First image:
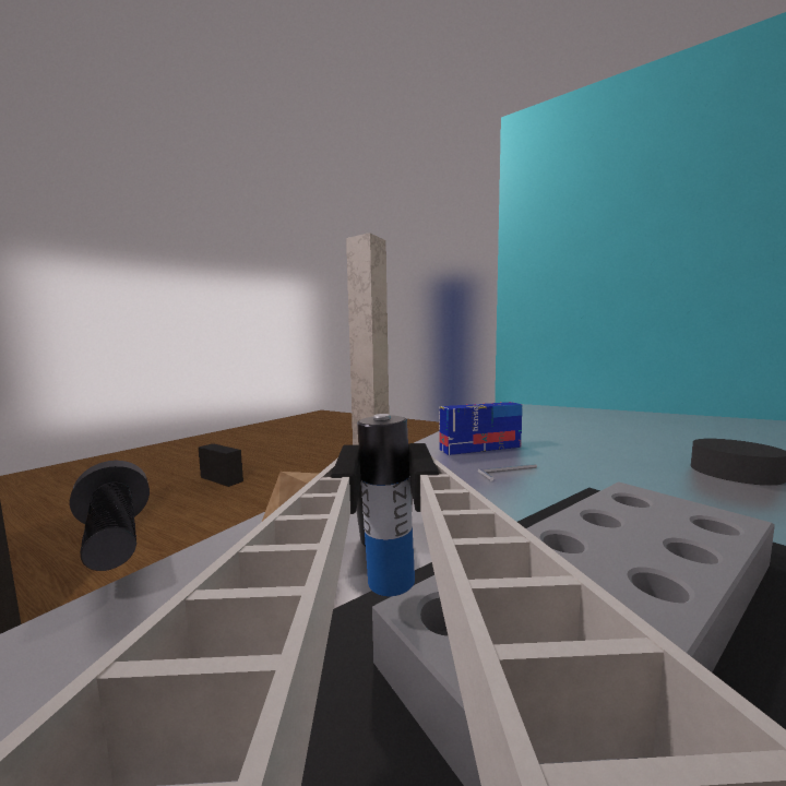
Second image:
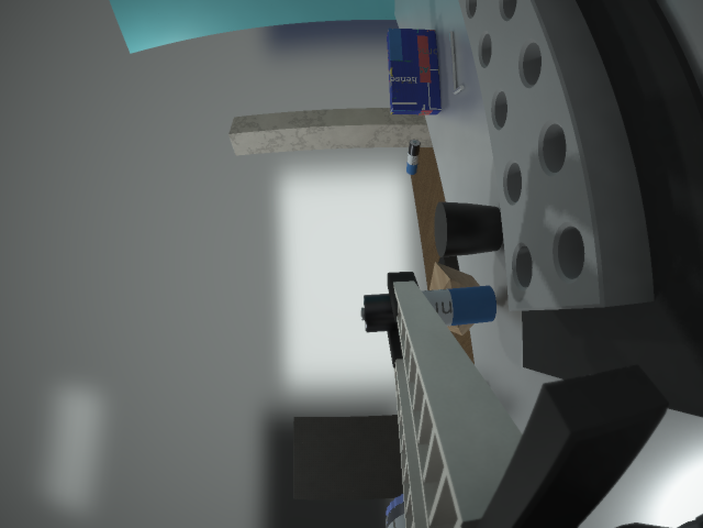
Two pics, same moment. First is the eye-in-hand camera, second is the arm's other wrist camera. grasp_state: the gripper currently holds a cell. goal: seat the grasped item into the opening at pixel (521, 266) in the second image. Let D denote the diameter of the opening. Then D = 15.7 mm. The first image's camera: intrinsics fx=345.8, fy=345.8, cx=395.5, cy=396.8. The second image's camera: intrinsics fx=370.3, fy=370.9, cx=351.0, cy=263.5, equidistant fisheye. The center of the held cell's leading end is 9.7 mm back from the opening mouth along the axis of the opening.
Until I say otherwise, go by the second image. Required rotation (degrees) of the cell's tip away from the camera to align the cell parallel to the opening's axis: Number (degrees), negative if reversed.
1
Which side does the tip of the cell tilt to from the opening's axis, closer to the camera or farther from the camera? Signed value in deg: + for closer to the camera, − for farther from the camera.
1
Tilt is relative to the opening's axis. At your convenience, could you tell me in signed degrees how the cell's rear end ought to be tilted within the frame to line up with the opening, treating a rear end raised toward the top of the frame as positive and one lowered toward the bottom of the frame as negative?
+2°
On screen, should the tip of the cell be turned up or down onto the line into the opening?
down
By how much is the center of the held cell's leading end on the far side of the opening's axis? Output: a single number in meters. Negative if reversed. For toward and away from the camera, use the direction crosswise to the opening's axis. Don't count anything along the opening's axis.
0.0096
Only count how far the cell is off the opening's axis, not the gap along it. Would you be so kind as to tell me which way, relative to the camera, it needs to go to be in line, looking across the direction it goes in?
Toward the camera
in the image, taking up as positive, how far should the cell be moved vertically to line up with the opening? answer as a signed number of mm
+13.4 mm
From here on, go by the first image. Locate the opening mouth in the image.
(446, 611)
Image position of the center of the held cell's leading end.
(391, 581)
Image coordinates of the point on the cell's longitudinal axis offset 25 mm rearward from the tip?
(386, 502)
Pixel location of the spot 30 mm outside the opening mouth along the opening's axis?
(446, 518)
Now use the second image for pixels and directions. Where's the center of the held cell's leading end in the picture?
(490, 303)
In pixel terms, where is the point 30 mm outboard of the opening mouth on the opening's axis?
(446, 269)
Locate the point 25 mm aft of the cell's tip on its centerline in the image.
(429, 309)
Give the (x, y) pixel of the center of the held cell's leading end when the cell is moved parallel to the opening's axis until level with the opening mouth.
(512, 302)
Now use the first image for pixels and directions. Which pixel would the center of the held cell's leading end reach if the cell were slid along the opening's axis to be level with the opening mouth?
(392, 610)
